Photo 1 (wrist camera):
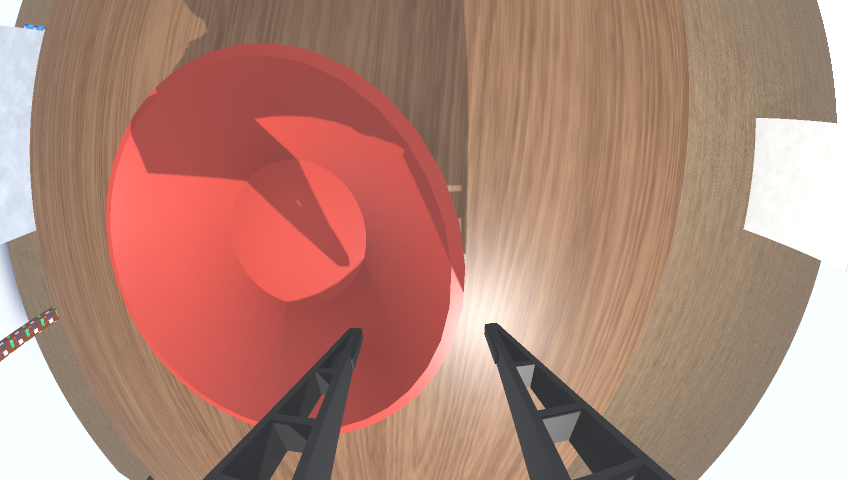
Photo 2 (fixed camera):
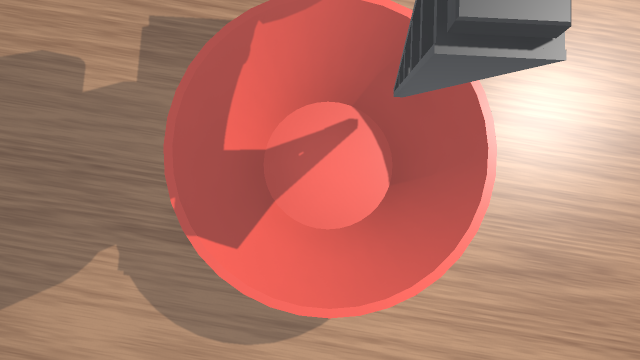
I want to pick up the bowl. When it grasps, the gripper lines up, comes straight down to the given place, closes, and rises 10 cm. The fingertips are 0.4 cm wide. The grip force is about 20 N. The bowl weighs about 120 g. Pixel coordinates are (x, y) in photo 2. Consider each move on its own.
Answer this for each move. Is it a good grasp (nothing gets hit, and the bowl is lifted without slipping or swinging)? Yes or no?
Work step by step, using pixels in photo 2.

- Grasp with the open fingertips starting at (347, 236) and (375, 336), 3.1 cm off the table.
Way in: clear.
The fingers overlap it by 2.2 cm from their tips.
Width at the pads: 1.6 cm
Once gripped, the pads press on it about 20° from head-on.
Weight: about 120 g
Center of mass: (328, 158), 5.7 cm horizontally from the middle of where it's gripped
That's more twist than the pads can resist.
Answer: No

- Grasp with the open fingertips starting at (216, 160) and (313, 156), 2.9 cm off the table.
Way in: a finger hits the bowl at (198, 151).
Answer: No
